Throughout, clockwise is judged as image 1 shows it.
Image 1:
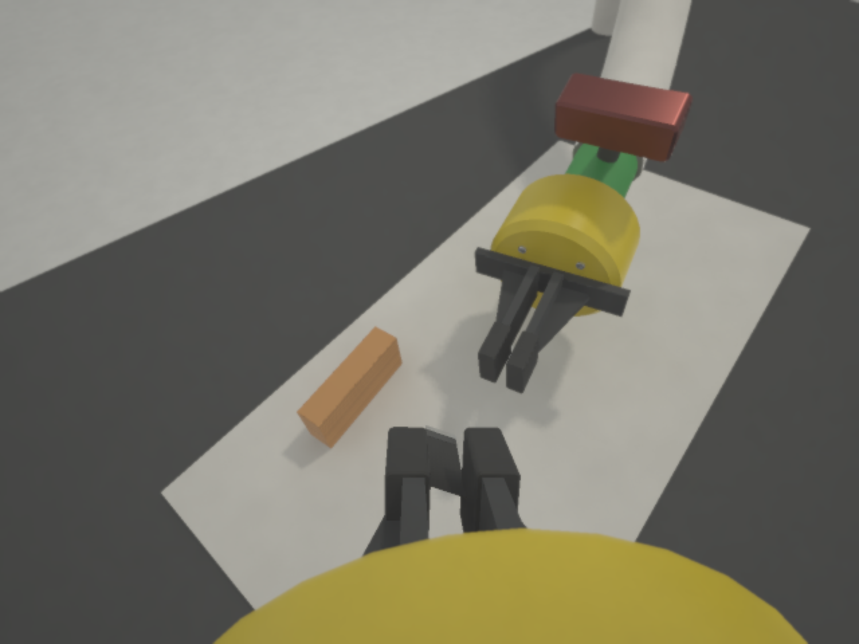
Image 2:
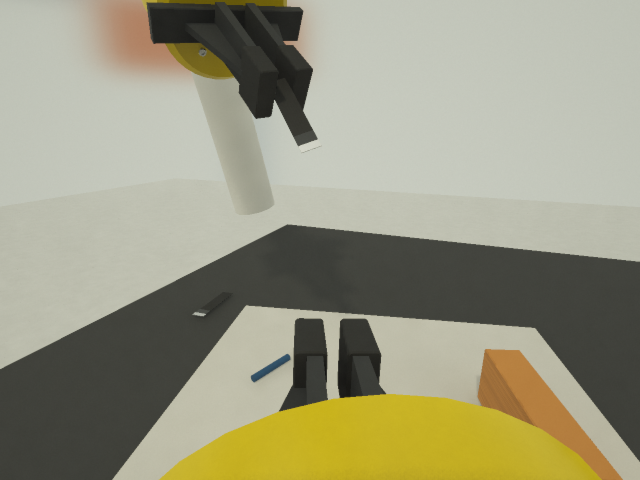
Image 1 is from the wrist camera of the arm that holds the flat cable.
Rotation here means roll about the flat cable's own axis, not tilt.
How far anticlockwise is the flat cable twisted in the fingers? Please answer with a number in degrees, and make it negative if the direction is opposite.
-18
